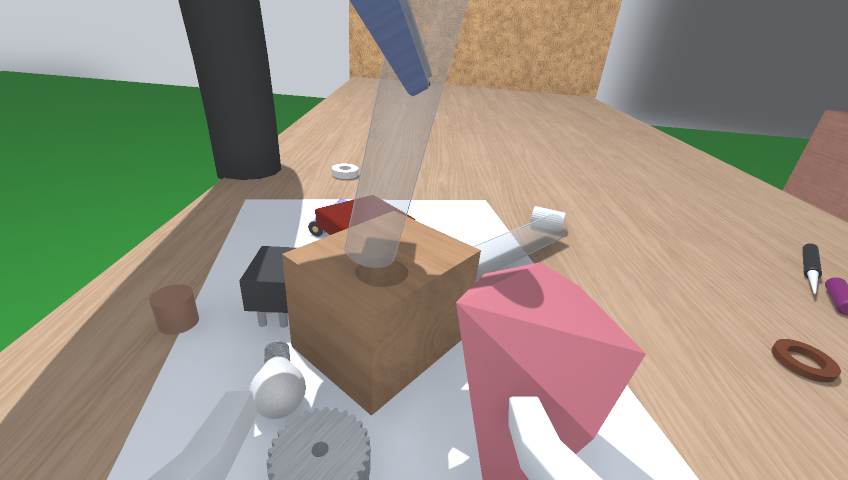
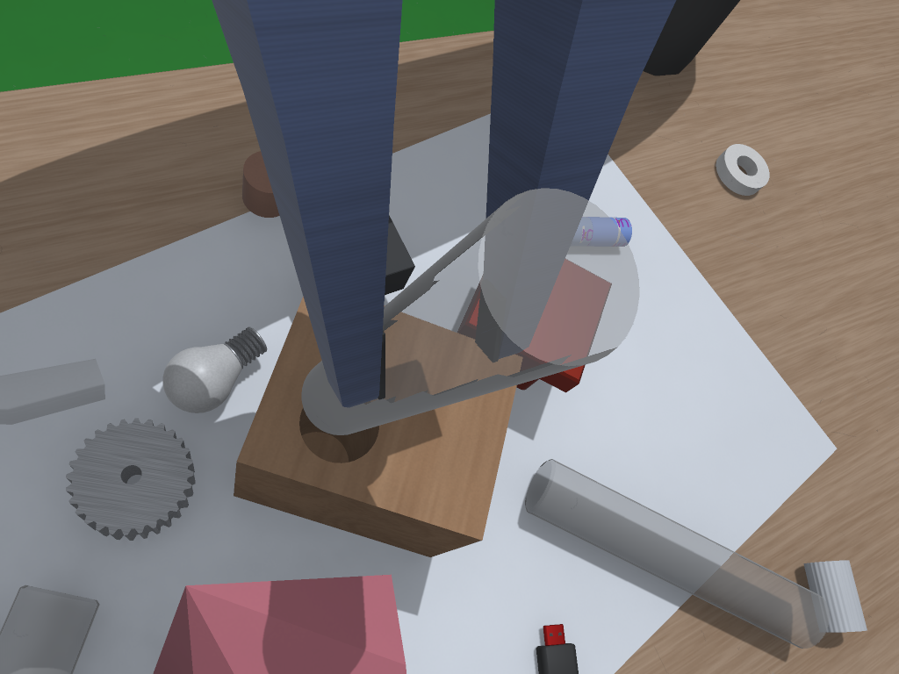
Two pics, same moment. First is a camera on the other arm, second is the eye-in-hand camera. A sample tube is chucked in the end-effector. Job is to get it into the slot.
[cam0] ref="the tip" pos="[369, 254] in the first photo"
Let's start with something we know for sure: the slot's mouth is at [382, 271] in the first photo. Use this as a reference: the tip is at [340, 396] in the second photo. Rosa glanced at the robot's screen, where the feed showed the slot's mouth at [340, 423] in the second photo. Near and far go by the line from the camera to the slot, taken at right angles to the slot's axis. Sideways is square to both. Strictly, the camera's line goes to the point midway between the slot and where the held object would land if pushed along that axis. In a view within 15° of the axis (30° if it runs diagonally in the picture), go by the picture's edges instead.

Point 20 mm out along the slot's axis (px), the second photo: [350, 404]
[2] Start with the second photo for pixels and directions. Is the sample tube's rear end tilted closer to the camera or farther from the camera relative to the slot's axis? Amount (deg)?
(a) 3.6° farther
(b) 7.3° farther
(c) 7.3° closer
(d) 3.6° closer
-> c
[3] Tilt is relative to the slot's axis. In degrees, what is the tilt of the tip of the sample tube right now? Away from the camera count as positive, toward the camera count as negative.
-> +7.3°
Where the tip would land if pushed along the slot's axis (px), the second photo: [336, 404]
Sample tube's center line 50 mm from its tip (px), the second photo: [387, 370]
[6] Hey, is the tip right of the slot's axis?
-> No
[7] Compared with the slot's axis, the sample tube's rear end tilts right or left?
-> Right
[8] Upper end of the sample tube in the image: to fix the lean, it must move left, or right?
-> left
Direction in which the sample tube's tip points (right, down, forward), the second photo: [-0.36, 0.20, 0.91]
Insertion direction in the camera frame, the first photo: [-0.08, 0.87, 0.48]
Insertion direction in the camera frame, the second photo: [-0.29, 0.37, 0.88]
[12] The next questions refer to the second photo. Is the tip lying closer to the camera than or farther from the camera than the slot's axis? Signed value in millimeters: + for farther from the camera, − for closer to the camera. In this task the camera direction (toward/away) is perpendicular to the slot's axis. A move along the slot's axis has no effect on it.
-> 5
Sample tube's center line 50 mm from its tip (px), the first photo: [395, 150]
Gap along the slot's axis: 8 mm
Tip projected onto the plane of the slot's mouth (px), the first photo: [369, 269]
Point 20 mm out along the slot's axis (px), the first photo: [383, 233]
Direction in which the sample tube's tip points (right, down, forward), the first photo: [-0.27, 0.84, 0.47]
